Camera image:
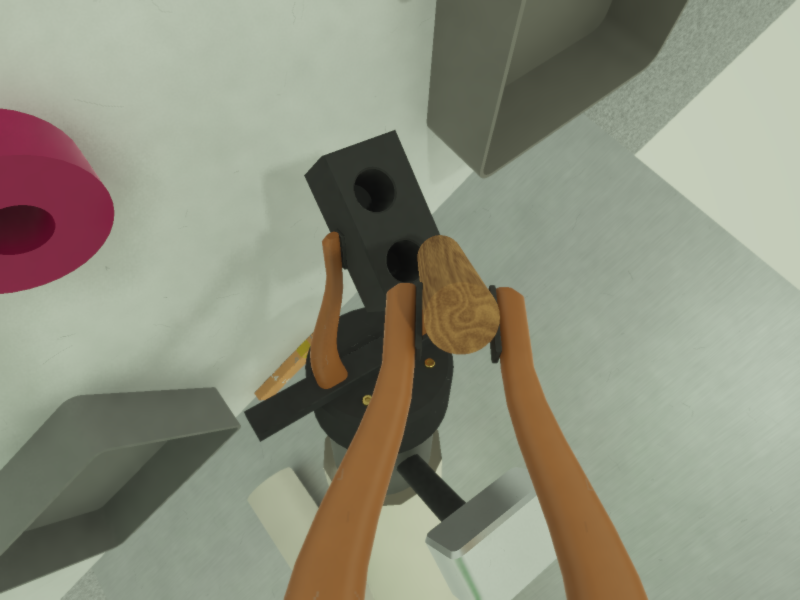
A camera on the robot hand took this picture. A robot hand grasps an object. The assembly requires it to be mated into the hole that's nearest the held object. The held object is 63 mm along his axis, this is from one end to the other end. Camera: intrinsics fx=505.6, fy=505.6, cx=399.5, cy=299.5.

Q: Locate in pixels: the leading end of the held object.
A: (439, 257)
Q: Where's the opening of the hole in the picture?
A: (406, 261)
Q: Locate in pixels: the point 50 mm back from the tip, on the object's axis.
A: (455, 300)
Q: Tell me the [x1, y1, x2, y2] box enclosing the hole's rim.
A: [387, 239, 425, 282]
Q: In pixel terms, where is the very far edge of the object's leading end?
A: (462, 254)
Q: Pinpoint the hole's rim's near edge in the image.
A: (387, 265)
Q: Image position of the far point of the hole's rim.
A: (424, 256)
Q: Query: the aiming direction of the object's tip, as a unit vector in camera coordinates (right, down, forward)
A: [0.02, -0.25, 0.97]
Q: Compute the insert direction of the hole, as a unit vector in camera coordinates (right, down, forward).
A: [-0.42, 0.05, 0.91]
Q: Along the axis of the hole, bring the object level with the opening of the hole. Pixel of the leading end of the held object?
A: (414, 264)
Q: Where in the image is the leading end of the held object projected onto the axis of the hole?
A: (431, 254)
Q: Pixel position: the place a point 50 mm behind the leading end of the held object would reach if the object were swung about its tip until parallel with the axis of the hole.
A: (558, 227)
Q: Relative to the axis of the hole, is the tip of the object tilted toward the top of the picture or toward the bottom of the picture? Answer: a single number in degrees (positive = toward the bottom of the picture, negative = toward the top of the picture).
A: -10
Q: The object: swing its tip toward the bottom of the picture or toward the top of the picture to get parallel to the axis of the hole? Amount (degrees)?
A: down, 10°
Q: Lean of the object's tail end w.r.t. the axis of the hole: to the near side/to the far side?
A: near side
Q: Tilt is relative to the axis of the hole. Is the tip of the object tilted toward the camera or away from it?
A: away
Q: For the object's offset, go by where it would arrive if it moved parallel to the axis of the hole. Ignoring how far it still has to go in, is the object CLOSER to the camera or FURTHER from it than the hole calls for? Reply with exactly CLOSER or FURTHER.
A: FURTHER
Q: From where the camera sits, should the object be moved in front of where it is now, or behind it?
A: in front
